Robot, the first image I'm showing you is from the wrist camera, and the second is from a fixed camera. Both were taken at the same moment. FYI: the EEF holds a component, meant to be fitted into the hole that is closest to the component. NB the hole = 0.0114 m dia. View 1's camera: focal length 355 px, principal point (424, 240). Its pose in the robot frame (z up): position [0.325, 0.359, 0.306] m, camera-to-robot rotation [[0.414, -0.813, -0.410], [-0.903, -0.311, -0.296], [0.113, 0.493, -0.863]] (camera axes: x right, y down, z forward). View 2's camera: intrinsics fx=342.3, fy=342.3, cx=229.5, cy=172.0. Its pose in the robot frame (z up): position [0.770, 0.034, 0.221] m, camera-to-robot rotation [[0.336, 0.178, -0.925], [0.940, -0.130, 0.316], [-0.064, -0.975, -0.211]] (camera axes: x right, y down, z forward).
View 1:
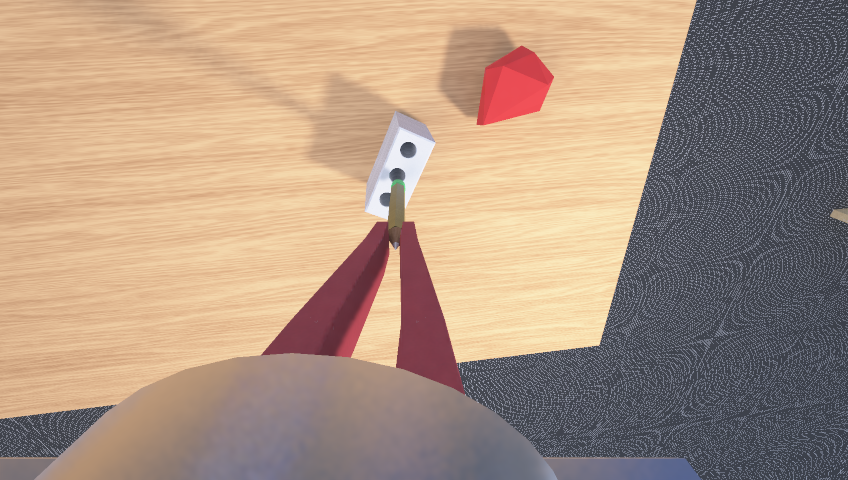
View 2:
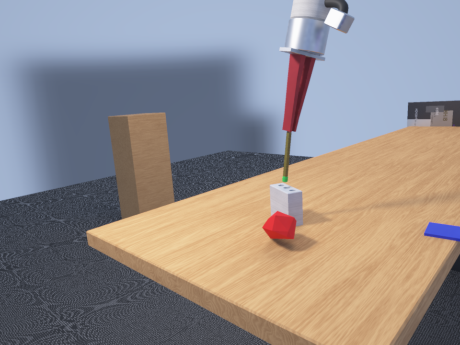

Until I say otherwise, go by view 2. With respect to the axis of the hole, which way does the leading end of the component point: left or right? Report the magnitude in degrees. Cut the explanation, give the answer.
6° left

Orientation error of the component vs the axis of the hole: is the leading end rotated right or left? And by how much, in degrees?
6° left

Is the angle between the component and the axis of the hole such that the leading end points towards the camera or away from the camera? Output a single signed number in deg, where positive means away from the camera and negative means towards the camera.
1

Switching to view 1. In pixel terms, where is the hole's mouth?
(397, 175)

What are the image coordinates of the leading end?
(398, 185)

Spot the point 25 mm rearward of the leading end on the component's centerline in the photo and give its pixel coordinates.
(397, 196)

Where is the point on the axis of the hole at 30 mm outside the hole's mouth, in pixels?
(399, 191)

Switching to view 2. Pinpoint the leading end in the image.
(284, 181)

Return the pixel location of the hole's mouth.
(286, 187)

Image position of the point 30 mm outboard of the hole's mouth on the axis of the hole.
(286, 171)

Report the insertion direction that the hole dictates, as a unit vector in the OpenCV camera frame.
[0.06, 0.98, 0.21]

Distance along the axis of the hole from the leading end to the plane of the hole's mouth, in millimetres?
10 mm

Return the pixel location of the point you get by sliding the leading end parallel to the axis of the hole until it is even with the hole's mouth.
(285, 187)

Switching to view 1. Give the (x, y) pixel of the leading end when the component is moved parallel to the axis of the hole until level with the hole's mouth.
(397, 180)

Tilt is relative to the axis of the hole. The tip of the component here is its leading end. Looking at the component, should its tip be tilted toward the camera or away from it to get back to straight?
toward

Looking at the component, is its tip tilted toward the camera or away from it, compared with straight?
away
